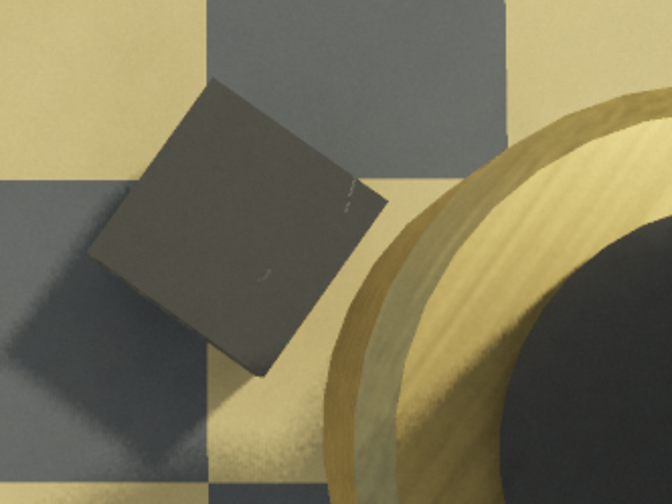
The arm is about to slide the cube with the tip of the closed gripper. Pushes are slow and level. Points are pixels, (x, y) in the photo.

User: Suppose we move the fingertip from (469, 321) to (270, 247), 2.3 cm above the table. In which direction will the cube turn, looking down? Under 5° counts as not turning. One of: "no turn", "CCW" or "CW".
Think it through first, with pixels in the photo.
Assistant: In the photo, it goes mostly left.
The center of mass is at (235, 237).
The push's line passes through the center of mass.
Pushing left, through the center of mass, slides it with almost no turn.
Answer: no turn
